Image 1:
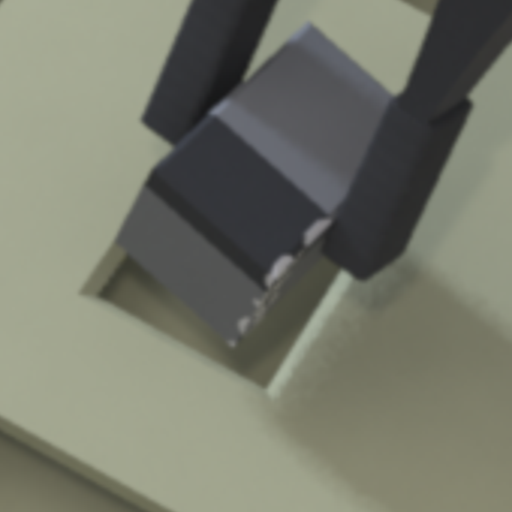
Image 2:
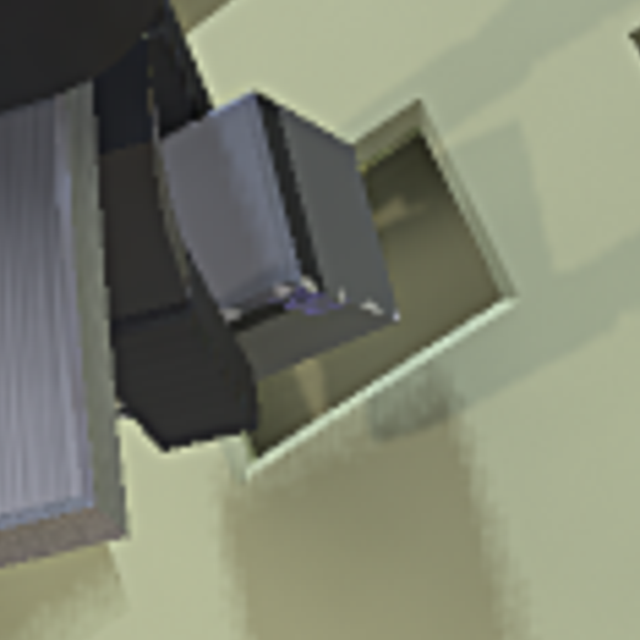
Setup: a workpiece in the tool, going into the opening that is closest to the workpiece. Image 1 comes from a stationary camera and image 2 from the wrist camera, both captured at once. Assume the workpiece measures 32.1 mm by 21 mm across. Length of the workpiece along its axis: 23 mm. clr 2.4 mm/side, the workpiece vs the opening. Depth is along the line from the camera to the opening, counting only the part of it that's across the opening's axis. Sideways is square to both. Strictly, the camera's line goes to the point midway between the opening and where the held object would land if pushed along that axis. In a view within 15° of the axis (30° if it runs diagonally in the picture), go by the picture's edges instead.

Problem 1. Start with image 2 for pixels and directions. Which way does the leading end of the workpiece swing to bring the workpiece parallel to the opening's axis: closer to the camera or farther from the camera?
closer
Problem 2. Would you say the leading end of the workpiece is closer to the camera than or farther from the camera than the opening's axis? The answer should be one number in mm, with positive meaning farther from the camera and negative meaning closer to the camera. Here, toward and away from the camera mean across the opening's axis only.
2.1
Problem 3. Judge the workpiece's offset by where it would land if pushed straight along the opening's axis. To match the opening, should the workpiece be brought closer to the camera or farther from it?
Closer
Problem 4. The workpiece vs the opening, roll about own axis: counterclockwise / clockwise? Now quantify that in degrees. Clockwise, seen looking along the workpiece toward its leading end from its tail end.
clockwise, 11 degrees
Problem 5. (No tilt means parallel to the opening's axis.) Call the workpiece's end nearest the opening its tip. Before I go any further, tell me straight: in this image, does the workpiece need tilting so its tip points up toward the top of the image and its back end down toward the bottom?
No
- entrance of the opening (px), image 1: (250, 234)
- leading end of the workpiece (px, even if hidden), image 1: (249, 221)
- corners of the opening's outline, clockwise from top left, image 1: (232, 91), (396, 181), (268, 384), (98, 289)
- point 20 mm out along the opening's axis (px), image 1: (275, 159)
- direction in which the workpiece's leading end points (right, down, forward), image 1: [-0.35, 0.52, 0.78]
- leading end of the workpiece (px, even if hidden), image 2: (257, 287)
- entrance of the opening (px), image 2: (325, 289)
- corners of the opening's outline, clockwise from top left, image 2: (177, 287), (411, 118), (498, 295), (242, 462)
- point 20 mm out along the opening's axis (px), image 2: (226, 242)
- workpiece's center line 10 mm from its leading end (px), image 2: (208, 272)
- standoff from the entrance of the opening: 9.2 mm
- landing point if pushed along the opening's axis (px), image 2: (301, 307)
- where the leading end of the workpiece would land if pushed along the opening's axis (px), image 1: (237, 254)
